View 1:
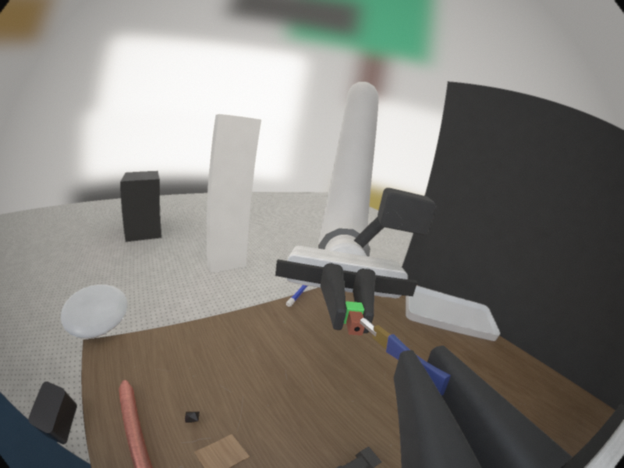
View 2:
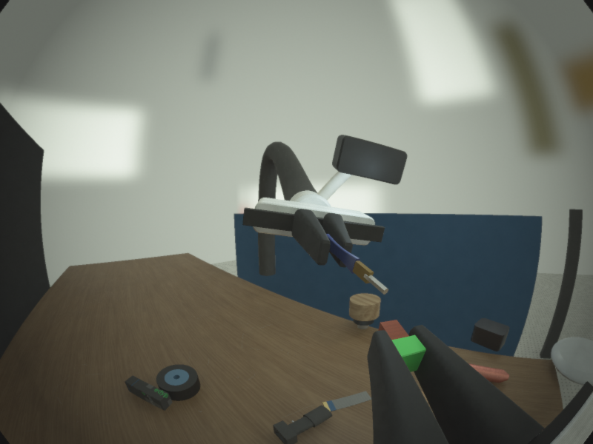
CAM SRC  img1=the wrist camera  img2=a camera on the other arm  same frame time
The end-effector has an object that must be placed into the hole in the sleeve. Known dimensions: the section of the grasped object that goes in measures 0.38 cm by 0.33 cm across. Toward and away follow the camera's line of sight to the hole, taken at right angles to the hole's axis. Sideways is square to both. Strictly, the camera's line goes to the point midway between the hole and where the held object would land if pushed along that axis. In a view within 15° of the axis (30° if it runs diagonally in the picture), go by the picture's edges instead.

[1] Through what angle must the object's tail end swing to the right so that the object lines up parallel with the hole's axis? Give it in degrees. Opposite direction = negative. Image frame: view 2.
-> +8
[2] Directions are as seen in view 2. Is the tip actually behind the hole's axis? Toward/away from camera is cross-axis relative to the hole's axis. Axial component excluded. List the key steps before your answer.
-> View 2: tip at (385, 291), hole at (386, 328)
View 1: tip at (362, 320), hole at (357, 329)
Let g be the gap along the axis, d the offset away from view 2's camera, and s the offset to the right in view 2
s ≈ 10.2 mm
In view 2 it looks 15.2 mm out along the axis: 0.74 g - 0.67 d + 0.04 s = 15.2
In view 1 it looks 4.0 mm across the axis (right is positive): -0.91 d - 0.42 s = 4.0
Solving: g = 11.7 mm, d = -9.1 mm
Final answer: No
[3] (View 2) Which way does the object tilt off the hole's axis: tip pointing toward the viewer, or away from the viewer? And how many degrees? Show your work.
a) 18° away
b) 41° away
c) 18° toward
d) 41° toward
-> Tip at (385, 291)
50 mm back along its center line: (333, 247)
If it were straight, that would be at (354, 255)
The difference has a component of 21.1 px toward the viewer
At about 1.37 px/mm, that's 21.1 / 1.37 = 15.4 mm
Its tail end leans asin(15.4 / 50) = 18° that way, so its tip points away from the viewer
Final answer: a
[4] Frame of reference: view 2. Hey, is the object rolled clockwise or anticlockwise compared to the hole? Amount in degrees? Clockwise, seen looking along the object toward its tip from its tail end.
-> Can't tell exactly from this view: somewhere between 7° clockwise and 32° anticlockwise. A closer look or another angle would help.
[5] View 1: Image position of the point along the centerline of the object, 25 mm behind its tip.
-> (389, 343)
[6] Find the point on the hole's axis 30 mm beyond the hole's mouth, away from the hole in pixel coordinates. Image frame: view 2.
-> (365, 297)
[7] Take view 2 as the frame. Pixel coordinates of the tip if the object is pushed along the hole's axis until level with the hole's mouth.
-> (396, 303)
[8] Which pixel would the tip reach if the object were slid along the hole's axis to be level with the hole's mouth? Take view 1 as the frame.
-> (359, 310)
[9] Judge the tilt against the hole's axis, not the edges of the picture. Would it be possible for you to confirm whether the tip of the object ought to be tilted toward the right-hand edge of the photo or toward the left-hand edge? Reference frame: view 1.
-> It ought to be tilted toward the right-hand edge.
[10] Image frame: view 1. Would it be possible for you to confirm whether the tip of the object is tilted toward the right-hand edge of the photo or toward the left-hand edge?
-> It is tilted toward the left-hand edge.
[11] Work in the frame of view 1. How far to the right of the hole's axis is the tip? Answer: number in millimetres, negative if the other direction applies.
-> +4.3
